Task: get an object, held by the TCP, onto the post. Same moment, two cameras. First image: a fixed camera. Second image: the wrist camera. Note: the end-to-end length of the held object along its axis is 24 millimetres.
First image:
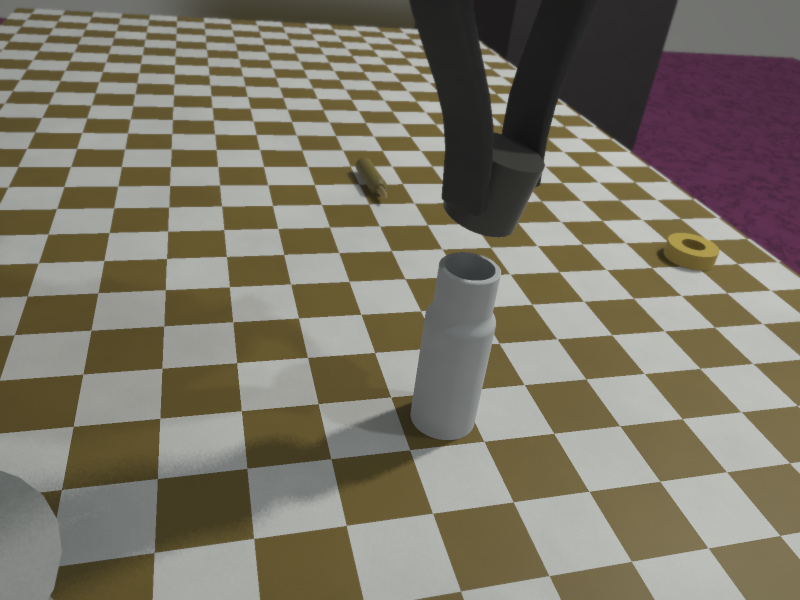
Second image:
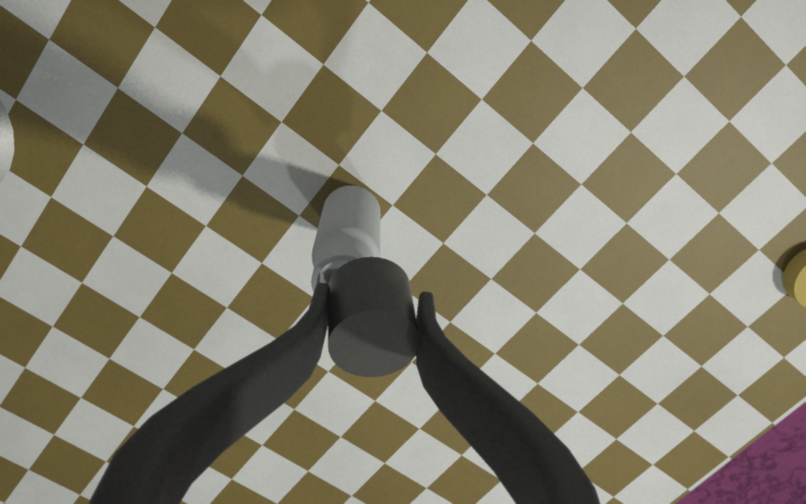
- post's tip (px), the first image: (470, 267)
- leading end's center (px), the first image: (478, 215)
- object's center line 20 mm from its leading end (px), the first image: (502, 162)
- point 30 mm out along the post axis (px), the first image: (485, 182)
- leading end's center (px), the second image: (369, 289)
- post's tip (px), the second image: (342, 283)
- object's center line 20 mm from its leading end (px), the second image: (373, 334)
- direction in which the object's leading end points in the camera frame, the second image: [-0.10, -0.58, 0.81]
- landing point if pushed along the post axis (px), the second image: (370, 269)
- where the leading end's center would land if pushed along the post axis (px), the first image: (471, 252)
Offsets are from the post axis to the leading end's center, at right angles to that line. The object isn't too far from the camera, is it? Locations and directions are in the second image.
No, it isn't.
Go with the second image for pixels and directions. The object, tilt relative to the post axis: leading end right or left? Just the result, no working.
left
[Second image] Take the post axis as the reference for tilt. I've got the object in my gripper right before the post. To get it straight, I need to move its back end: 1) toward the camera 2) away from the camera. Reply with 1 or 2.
1
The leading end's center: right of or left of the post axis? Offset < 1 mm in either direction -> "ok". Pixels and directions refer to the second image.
right
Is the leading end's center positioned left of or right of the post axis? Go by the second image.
right
